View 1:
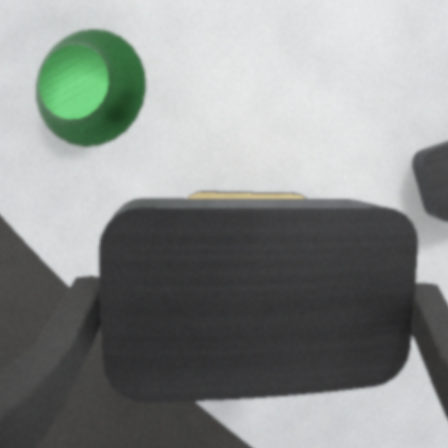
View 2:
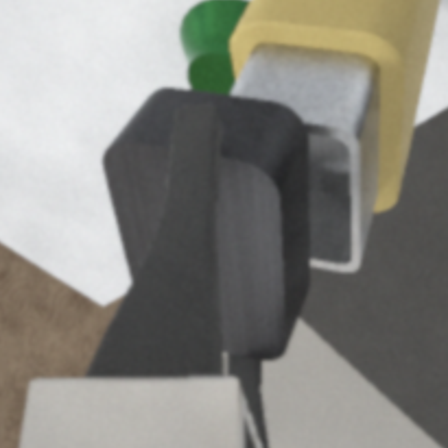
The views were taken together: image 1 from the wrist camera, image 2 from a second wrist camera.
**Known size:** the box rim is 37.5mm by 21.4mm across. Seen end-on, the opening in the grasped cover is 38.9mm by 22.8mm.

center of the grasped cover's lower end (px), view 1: (248, 281)
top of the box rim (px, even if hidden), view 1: (234, 328)
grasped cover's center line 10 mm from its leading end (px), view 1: (260, 299)
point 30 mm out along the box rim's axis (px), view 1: (222, 415)
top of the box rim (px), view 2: (294, 200)
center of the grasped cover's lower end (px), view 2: (232, 202)
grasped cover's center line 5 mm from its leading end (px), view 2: (221, 223)
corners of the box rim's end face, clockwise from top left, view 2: (214, 109), (358, 130), (359, 275), (246, 253)
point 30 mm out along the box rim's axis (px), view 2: (236, 364)
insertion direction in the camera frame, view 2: [0.29, -0.75, 0.60]
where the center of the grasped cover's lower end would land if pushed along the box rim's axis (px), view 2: (240, 183)
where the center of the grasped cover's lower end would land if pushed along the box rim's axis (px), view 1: (248, 275)
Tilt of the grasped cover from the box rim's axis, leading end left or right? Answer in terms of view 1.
left
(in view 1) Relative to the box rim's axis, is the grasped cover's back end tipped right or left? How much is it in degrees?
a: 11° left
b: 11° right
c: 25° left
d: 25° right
b
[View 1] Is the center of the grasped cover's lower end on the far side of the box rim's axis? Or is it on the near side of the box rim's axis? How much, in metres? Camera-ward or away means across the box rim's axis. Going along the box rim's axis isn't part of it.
near side, 0.0091 m
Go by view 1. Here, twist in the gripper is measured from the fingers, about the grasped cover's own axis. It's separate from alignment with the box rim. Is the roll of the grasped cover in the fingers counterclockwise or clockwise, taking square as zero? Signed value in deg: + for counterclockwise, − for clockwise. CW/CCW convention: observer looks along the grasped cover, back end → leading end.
0
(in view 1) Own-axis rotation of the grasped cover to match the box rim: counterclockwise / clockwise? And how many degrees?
0°
